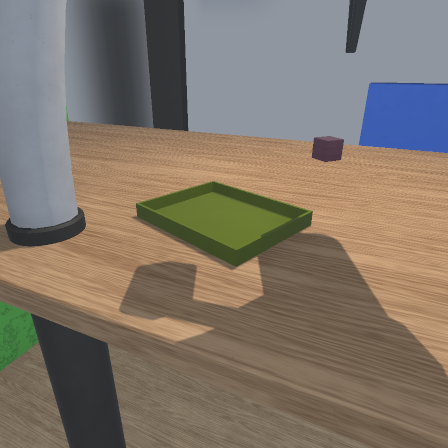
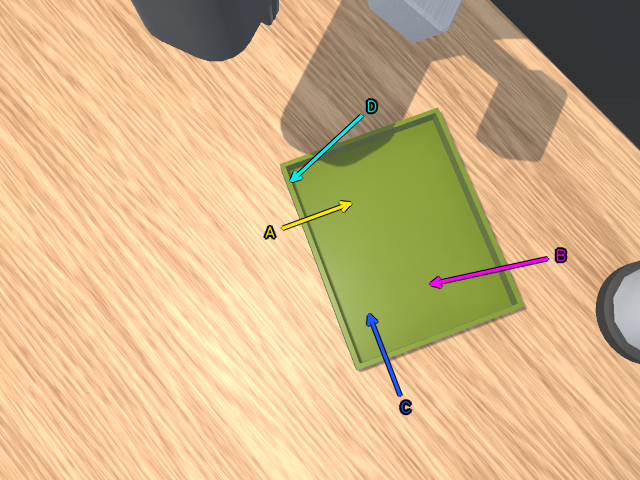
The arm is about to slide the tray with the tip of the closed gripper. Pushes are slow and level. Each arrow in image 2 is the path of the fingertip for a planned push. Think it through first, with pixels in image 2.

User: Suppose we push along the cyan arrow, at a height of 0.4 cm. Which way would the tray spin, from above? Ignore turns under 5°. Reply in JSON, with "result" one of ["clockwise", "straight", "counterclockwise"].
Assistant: Center of mass: [397, 236]
Path: [361, 116] to [292, 180]
Looking along the push, its line passes 10.2 cm right of the center of mass.
Pushing on the right turns it counterclockwise.
Answer: {"result": "counterclockwise"}
